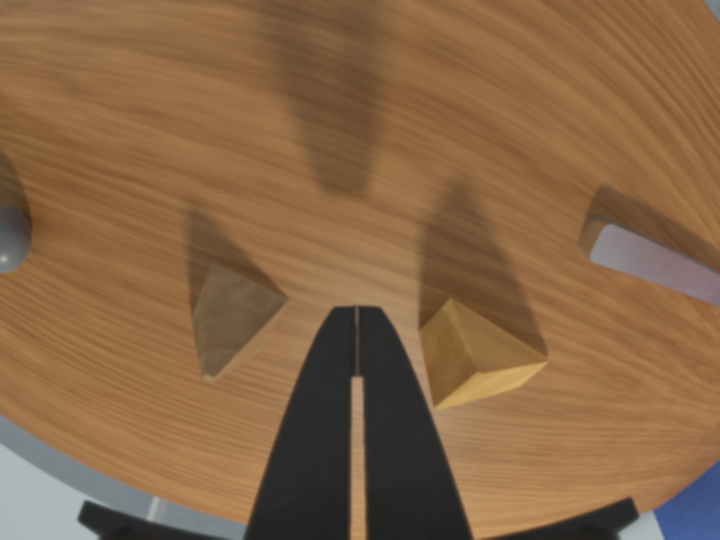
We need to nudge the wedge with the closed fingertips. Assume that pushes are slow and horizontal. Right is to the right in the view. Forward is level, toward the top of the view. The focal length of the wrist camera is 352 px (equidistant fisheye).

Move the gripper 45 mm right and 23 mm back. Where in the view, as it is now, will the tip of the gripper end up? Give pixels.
(474, 355)

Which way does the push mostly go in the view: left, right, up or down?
right

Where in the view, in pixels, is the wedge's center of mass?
(483, 360)

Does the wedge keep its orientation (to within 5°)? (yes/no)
no
